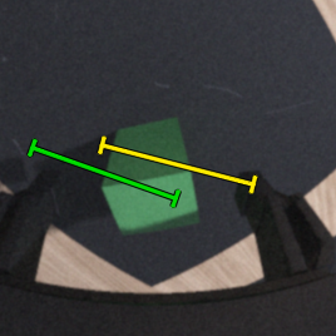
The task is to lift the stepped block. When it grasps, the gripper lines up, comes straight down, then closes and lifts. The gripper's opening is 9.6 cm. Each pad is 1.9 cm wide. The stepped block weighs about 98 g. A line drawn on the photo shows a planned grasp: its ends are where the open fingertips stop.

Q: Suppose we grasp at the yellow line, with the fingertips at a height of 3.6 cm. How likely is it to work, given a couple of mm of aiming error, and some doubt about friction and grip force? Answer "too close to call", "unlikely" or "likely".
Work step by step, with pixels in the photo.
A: Open fingertips: [102, 145] and [253, 184]
Way in: clear.
The fingers overlap it by 2.9 cm from their tips.
Width at the pads: 4.7 cm
Once gripped, the pads press on it about 15° from head-on.
Weight: about 98 g
Center of mass: [155, 176], 1.6 cm horizontally from the middle of where it's gripped
The pads can hold that.
Answer: likely
